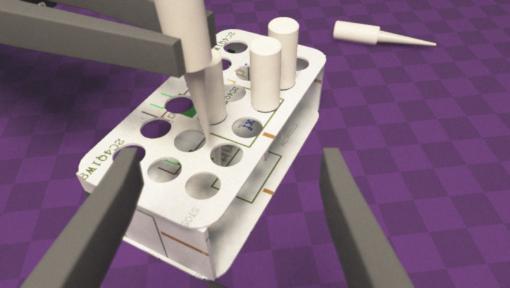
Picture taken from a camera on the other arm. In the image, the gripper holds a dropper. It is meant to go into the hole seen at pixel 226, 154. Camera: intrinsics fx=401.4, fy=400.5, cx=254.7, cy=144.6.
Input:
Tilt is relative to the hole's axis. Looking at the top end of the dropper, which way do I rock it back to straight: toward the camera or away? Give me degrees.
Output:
Away from the camera, 5°

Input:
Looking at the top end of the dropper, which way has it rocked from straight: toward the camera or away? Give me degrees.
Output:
Toward the camera, 5°

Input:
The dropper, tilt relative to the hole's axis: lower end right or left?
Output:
right

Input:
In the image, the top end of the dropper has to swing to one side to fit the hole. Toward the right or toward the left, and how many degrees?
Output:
Toward the right, 2°

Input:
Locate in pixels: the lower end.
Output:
x=208, y=139

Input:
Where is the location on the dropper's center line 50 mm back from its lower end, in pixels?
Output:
x=192, y=65

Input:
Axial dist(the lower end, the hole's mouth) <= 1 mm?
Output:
no

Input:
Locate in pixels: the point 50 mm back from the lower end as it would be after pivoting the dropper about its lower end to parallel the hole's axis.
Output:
x=196, y=59

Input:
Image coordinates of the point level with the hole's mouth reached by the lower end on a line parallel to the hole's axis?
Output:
x=210, y=155

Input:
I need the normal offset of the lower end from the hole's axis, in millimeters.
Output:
9 mm
